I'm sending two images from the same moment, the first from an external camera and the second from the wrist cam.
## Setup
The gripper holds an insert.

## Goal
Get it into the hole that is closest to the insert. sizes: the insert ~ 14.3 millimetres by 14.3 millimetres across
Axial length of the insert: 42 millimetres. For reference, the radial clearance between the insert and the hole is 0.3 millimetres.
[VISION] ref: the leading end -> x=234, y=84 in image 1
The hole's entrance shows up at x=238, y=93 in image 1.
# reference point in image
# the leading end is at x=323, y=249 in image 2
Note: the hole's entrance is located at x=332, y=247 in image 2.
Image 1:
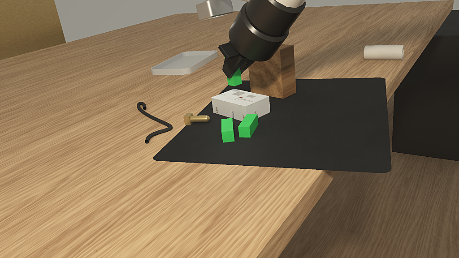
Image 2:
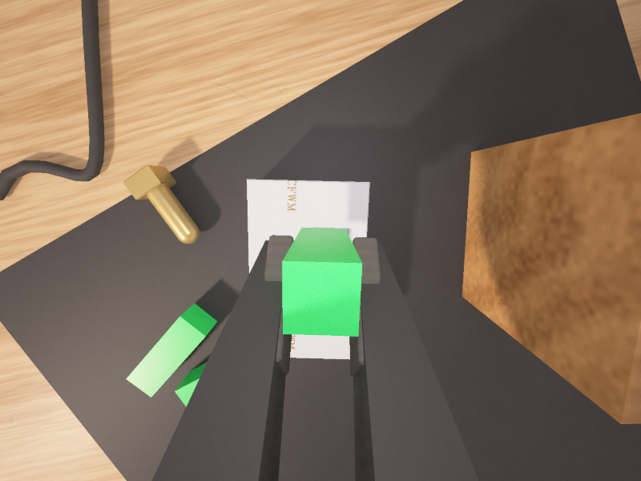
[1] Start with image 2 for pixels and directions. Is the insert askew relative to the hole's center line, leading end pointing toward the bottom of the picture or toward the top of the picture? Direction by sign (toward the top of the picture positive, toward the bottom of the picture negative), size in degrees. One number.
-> 0
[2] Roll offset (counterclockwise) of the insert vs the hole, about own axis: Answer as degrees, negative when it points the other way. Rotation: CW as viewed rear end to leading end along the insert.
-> 0
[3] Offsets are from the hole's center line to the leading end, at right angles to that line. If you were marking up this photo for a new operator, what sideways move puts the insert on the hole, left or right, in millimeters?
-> Right, 3.4 mm
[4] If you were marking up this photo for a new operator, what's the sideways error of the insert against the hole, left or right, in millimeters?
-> Left, 3.4 mm
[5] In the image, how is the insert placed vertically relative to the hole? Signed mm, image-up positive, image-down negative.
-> +2.4 mm
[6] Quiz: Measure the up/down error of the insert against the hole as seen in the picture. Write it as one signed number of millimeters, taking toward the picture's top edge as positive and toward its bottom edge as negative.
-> +2.4 mm
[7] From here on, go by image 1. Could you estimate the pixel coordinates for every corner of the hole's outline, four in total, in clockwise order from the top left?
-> x=231, y=94, x=239, y=91, x=246, y=92, x=238, y=95
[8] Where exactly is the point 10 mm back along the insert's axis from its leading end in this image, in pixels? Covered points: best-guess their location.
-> x=234, y=77
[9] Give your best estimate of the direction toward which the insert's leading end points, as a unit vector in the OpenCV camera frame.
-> [0.12, 0.91, 0.39]
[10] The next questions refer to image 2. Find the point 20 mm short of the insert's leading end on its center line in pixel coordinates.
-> x=322, y=266
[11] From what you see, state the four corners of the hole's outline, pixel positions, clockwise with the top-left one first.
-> x=313, y=227, x=352, y=228, x=350, y=266, x=312, y=265
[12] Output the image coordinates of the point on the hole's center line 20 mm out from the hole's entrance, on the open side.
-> x=333, y=260
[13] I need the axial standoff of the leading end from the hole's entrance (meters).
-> 0.0148 m
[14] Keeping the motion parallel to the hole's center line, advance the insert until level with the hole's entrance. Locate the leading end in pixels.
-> x=323, y=240
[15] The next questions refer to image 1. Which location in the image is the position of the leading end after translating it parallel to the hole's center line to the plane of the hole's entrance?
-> x=236, y=94
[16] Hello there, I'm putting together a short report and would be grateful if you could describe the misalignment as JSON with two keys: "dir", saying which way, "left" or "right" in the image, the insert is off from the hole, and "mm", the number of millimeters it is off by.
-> {"dir": "left", "mm": 4.1}
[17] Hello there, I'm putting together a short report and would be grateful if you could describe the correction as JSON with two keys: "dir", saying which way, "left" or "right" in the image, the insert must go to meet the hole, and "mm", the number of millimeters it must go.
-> {"dir": "right", "mm": 4.1}
